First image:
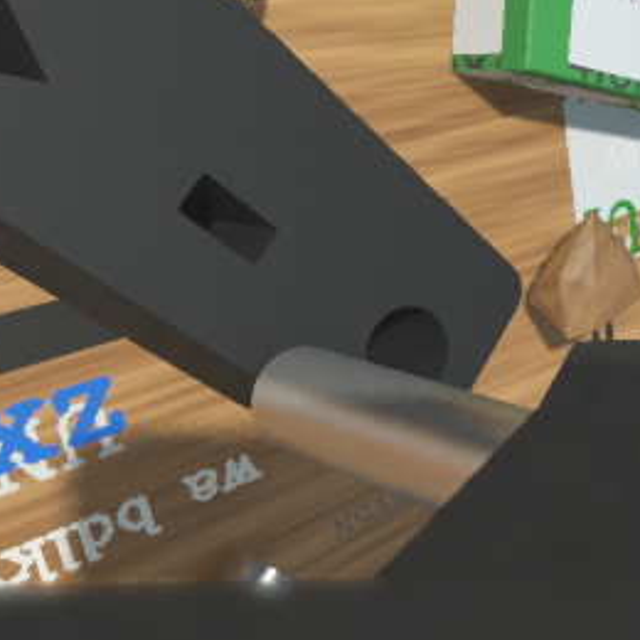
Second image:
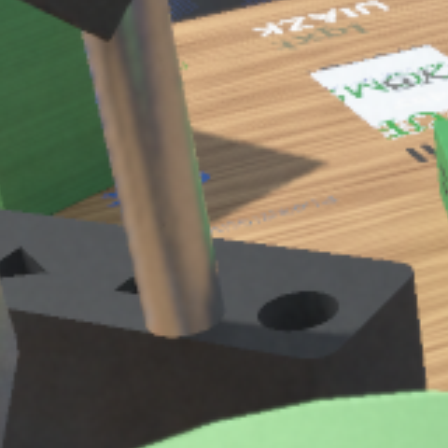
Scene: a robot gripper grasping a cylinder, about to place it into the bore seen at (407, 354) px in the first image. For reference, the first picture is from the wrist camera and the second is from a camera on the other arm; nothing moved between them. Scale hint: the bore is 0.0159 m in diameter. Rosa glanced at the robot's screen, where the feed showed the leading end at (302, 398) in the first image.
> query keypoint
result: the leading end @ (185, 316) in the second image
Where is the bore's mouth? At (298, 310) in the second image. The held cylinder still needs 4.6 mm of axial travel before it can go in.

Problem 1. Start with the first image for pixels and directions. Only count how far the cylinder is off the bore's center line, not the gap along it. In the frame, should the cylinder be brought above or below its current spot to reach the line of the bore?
Above
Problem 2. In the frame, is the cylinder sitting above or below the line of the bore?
Below
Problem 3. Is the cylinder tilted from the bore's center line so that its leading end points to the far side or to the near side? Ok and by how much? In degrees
0.0°
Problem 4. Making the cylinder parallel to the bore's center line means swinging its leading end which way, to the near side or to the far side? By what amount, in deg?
0.0°
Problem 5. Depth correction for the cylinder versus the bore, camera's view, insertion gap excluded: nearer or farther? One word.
farther
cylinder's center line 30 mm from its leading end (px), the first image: (434, 444)
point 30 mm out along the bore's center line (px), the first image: (536, 389)
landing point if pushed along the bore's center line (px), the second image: (189, 338)
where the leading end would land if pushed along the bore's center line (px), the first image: (285, 392)
